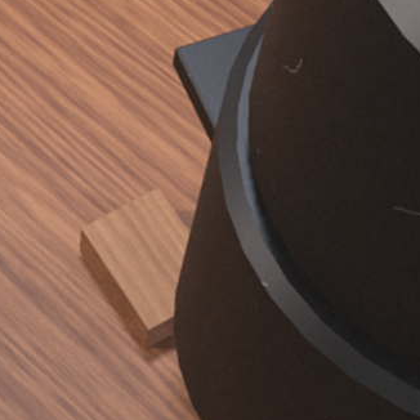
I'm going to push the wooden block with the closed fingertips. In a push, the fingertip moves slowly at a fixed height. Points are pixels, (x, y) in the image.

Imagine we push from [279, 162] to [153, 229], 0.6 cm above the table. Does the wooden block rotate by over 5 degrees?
Yes
